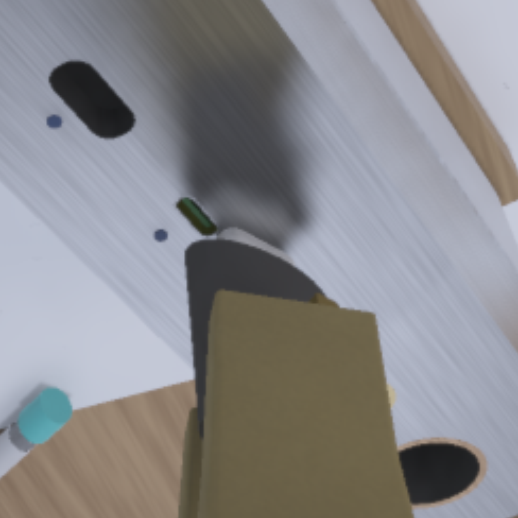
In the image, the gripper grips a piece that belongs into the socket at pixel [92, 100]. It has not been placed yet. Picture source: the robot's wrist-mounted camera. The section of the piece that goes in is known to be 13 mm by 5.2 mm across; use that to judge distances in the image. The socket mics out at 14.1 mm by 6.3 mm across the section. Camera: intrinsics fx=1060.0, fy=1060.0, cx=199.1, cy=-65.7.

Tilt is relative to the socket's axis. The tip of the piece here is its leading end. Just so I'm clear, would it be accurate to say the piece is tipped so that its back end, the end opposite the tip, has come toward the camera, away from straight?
Yes
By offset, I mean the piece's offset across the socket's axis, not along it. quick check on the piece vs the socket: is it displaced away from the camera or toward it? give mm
away from the camera, 29 mm
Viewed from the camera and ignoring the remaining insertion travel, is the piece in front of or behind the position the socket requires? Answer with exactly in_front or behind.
behind
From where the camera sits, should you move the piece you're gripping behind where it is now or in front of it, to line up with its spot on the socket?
In front
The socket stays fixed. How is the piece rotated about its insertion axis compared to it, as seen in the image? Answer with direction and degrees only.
counterclockwise 23 degrees
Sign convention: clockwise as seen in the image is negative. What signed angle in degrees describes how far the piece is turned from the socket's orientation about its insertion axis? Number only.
23
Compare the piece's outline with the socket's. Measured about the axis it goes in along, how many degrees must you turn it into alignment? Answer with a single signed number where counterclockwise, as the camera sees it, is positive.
-23 degrees
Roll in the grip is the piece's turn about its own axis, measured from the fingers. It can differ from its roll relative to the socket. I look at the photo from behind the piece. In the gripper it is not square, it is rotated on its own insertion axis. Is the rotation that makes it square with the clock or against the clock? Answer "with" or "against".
against
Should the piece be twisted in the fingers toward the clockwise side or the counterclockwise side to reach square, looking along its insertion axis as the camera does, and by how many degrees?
the counterclockwise side, 27 degrees
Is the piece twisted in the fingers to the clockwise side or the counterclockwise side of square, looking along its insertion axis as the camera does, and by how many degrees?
the clockwise side, 27 degrees
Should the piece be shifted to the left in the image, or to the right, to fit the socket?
It should be shifted to the left.
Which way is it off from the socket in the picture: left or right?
Right
